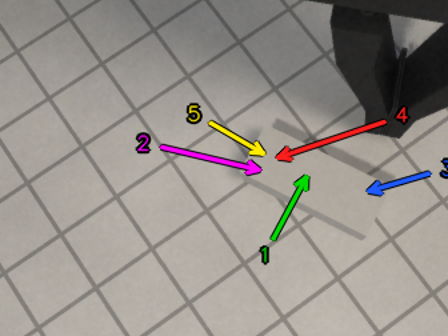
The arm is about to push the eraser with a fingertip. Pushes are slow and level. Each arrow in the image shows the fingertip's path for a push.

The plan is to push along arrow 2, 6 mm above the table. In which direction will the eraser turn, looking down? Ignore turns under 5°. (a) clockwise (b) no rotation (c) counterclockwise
b
